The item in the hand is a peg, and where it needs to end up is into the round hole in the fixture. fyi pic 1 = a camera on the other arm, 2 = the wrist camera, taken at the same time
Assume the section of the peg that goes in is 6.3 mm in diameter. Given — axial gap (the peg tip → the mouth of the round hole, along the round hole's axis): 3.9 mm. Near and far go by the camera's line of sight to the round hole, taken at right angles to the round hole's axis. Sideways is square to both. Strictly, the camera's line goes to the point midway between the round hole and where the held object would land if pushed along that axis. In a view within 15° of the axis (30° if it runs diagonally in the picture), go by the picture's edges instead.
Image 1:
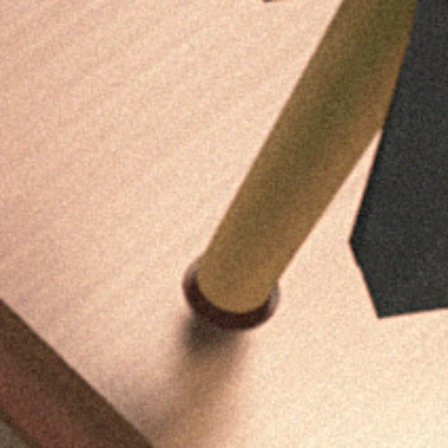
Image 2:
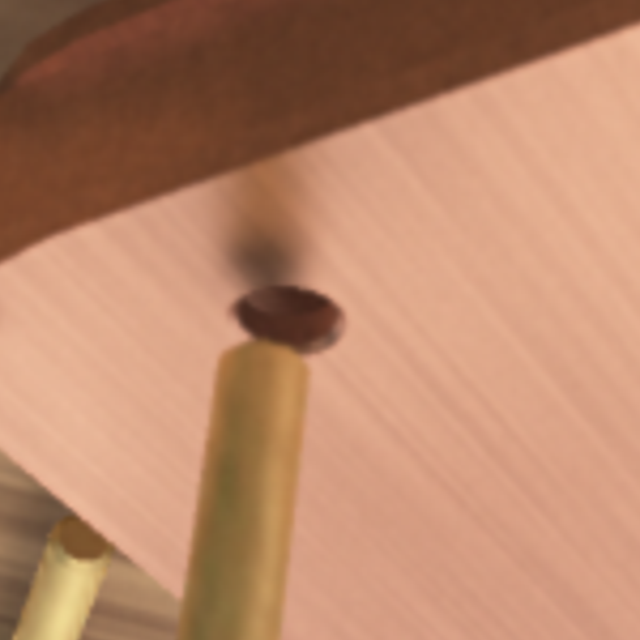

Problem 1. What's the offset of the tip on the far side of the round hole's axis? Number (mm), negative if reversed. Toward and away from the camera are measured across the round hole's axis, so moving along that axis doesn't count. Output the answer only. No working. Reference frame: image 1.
-1.7
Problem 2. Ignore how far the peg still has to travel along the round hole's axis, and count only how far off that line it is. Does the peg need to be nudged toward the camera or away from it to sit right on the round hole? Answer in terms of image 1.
Away from it
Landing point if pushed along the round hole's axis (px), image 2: (267, 311)
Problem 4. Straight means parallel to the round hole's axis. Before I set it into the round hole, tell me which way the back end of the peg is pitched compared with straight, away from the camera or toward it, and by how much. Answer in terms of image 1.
Toward the camera by 2°
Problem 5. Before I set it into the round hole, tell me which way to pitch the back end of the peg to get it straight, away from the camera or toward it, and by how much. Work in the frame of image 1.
Away from the camera by 2°
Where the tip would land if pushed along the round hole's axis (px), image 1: (222, 304)
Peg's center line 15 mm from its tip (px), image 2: (238, 562)
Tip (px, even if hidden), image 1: (231, 281)
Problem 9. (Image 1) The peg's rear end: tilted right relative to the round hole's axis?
Yes
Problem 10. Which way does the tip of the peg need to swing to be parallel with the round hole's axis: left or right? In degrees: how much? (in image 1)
Right, 6°
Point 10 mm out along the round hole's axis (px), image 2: (282, 445)
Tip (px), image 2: (265, 358)
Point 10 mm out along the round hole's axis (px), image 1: (254, 226)
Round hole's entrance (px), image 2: (286, 322)
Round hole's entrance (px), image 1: (231, 289)
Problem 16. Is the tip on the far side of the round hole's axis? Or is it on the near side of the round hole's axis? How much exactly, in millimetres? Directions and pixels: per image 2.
Near side, 1.1 mm
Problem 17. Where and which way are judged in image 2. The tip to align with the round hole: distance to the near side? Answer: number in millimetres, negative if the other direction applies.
-1.1
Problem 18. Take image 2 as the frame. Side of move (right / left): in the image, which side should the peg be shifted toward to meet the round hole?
Right
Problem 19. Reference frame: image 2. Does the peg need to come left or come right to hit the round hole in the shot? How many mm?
Right, 1.3 mm
